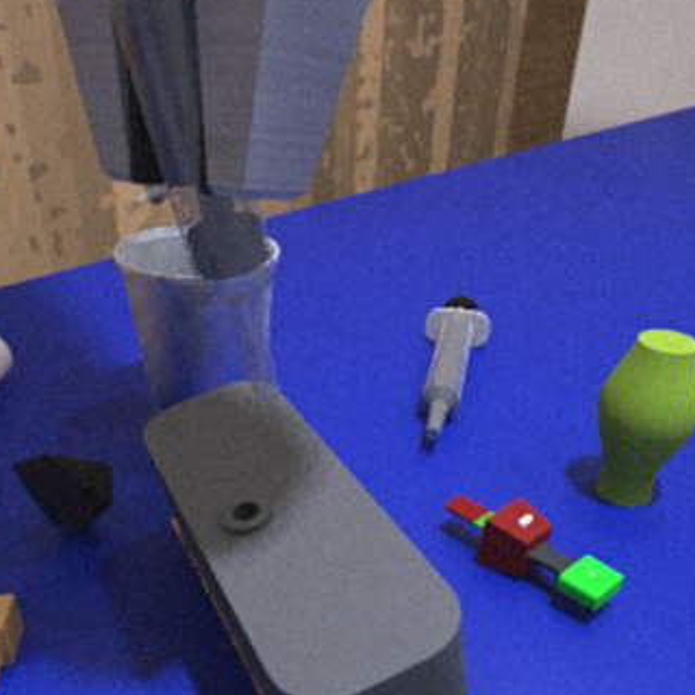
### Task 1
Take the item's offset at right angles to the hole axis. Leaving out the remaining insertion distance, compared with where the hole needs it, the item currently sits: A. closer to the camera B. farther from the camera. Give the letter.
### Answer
A
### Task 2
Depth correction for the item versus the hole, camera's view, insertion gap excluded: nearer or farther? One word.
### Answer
farther
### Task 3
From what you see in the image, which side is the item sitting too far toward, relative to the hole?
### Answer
The right
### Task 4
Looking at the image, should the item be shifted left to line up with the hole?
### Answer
Yes
